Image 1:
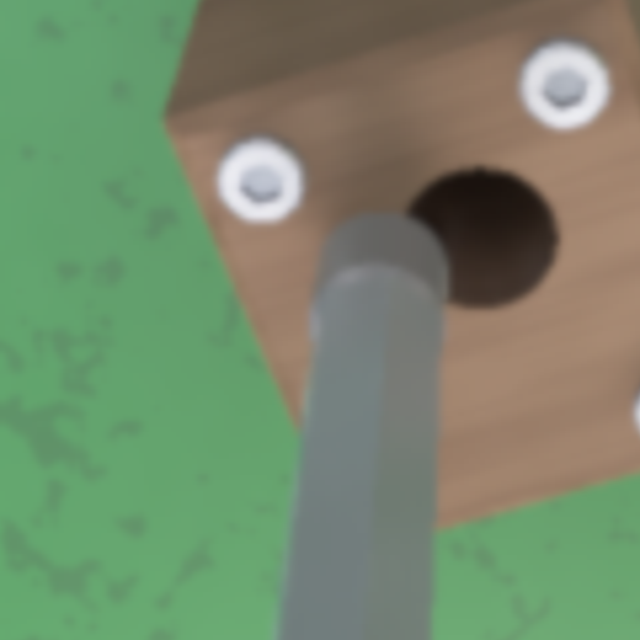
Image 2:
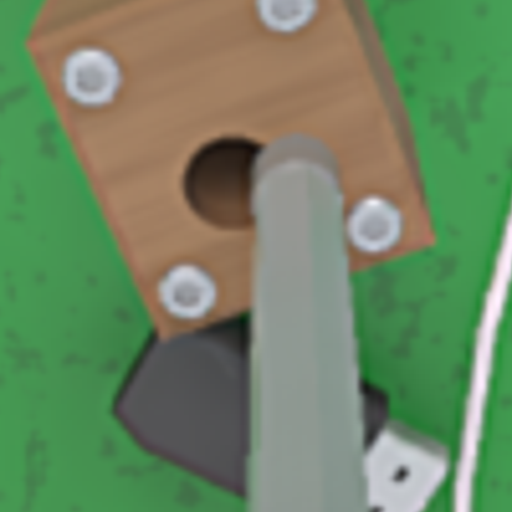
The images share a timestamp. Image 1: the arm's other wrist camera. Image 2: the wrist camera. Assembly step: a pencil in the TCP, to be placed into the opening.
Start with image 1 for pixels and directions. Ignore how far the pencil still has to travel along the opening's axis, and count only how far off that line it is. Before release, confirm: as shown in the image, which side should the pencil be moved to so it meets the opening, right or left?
Right

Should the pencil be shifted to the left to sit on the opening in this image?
No

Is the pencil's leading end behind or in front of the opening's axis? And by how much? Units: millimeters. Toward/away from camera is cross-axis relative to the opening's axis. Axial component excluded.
Behind, 1.9 mm

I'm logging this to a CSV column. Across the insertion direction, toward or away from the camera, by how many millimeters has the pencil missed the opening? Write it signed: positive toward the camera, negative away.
-1.9
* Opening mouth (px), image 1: x=480, y=239
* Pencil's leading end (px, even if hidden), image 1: x=382, y=266
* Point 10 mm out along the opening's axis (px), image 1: x=479, y=303
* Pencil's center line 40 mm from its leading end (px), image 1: x=355, y=581
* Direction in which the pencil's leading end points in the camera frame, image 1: [0.00, -0.48, 0.88]
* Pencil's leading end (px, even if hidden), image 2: x=296, y=171
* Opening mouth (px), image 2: x=233, y=183
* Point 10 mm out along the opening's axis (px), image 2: x=231, y=218
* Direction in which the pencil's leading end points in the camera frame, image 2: [-0.02, -0.47, 0.88]
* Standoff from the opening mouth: 1.1 mm
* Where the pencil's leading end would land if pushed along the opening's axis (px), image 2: x=296, y=167
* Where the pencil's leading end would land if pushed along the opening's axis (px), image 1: x=382, y=259

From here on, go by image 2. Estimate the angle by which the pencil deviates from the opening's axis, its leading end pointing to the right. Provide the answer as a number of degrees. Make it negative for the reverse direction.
0

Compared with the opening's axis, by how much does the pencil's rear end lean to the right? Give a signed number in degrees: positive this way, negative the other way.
0
